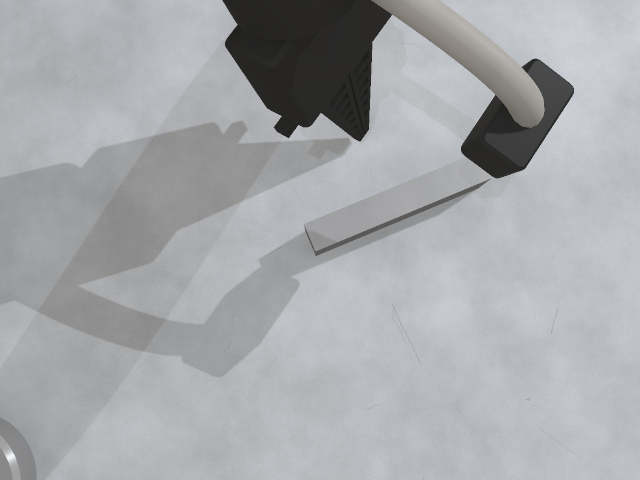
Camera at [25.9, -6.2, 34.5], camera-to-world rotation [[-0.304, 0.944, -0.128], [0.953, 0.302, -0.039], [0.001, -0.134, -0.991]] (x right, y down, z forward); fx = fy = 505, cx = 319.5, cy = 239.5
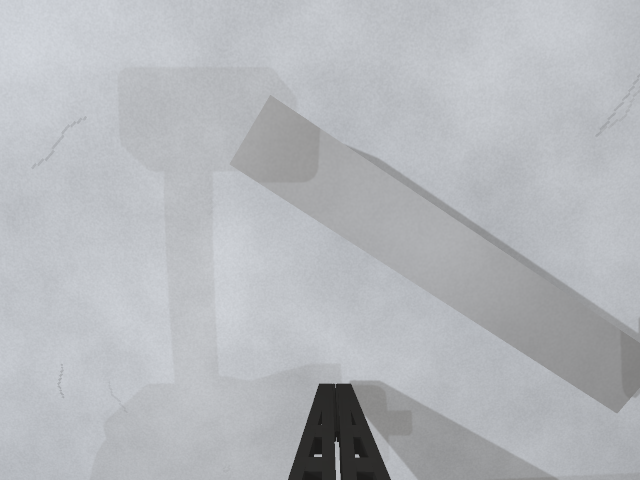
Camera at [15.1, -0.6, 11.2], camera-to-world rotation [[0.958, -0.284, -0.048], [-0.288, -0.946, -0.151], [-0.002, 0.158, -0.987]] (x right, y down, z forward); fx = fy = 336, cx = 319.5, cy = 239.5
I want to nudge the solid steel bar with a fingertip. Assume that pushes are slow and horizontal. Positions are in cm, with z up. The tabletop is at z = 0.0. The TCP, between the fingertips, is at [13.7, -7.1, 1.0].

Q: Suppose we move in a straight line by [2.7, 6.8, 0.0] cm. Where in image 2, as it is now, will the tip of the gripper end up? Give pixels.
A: [358, 166]

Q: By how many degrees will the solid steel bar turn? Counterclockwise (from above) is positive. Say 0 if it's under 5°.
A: -19
